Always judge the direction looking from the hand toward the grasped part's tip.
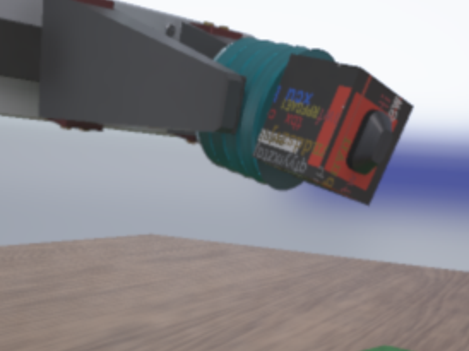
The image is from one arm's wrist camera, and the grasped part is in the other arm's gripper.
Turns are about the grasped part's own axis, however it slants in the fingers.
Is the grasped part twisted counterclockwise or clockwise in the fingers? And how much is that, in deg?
Counterclockwise, 13 degrees

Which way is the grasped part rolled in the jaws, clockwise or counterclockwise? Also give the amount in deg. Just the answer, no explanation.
Counterclockwise, 13 degrees
